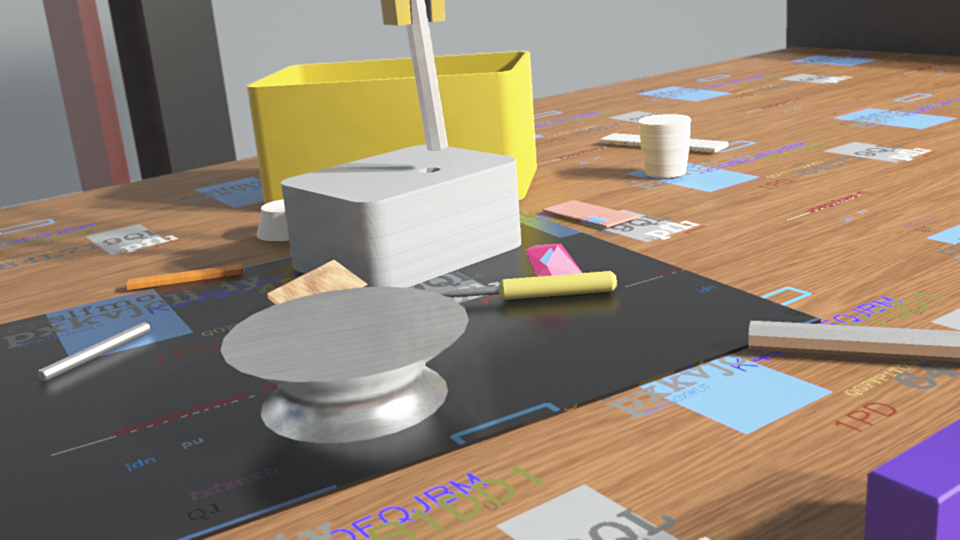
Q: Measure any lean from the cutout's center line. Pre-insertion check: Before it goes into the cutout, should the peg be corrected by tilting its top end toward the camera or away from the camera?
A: Its top end should be tilted 4.0° away from the camera.
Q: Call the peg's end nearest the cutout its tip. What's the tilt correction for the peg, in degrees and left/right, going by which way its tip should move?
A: 3.8° left
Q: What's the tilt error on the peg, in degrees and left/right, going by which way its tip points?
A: 3.8° right
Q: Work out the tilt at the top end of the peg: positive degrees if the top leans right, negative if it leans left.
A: -3.8°
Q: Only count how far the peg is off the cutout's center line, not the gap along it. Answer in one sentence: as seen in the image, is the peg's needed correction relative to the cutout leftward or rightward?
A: Its needed correction is leftward.
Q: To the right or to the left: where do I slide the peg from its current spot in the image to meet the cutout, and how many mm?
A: To the left, 5 mm
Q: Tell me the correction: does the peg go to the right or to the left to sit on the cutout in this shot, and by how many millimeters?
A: To the left, 5 millimeters
